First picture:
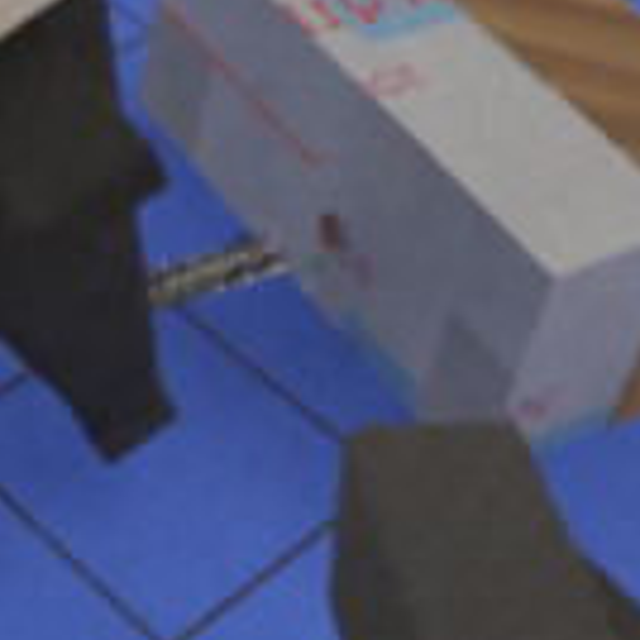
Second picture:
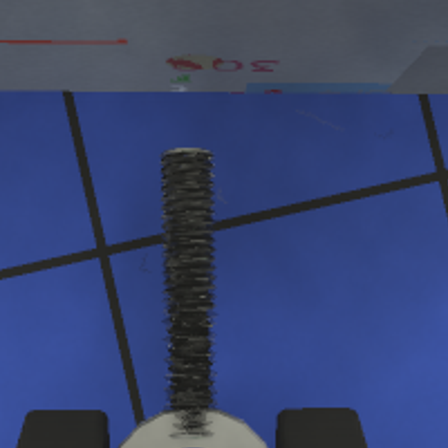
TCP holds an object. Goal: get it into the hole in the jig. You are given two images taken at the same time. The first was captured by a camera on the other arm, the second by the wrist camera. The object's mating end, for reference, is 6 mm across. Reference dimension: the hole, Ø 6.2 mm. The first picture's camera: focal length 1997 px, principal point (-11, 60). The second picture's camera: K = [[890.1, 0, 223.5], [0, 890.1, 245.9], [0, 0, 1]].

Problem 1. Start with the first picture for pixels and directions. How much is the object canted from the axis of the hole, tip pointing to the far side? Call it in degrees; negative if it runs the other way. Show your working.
If it were straight, the object would be seen about 58° from end-on
It's seen about 55° from end-on
Its tail end leans 58 - 55 = 3° to the near side, so its tip points to the far side
=> 3
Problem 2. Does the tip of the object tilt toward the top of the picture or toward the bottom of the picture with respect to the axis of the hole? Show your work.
Tip at (273, 253)
20 mm back along its center line: (157, 289)
If it were straight, that would be at (153, 295)
The difference has a component of 4.2 px toward the top of the picture
At about 7.48 px/mm, that's 4.2 / 7.48 = 0.6 mm
Its tail end leans asin(0.6 / 20) = 2° that way, so its tip points toward the bottom of the picture
=> down
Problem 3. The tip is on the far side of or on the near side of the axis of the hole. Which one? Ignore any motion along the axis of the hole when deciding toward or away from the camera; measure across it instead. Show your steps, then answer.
The first picture: tip at (273, 253), hole at (333, 232)
The second picture: tip at (187, 153), hole at (194, 62)
Let g be the gap along the axis, d the offset away from the first picture's camera, and s the offset downward in the first picture
s ≈ -0.1 mm
In the first picture it looks 8.8 mm out along the axis: 0.83 g + 0.55 d = 8.8
In the second picture it looks -0.8 mm across the axis (right is positive): -0.6 d + 0.8 s = -0.8
Solving: g = 9.8 mm, d = 1.2 mm
=> far side
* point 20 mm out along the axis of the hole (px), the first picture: (217, 273)
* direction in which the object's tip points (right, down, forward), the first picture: [0.85, -0.20, 0.49]
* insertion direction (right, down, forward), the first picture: [0.87, -0.24, 0.43]
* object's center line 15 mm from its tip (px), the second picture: (189, 292)
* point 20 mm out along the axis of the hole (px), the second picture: (194, 248)
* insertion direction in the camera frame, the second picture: [0.00, -1.00, 0.05]
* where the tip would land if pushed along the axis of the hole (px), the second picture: (187, 64)
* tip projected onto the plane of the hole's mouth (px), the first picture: (328, 233)
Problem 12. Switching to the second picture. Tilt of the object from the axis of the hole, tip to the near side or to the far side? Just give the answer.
far side
